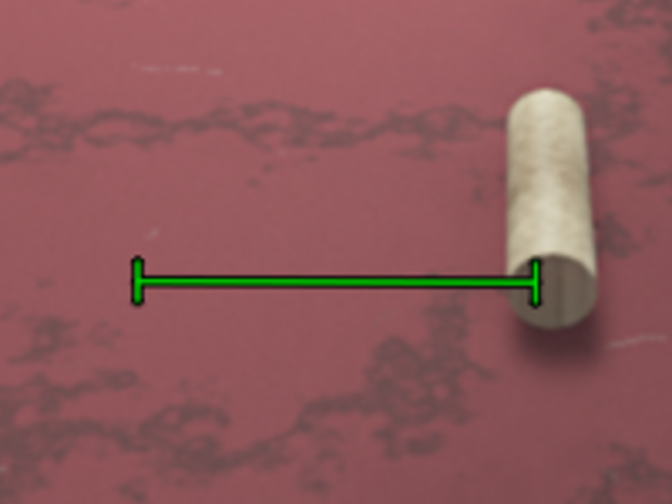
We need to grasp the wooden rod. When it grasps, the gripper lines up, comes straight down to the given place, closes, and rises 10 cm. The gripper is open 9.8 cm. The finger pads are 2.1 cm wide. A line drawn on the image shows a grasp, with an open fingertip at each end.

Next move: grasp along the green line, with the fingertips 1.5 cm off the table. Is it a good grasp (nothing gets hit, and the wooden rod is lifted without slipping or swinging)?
No
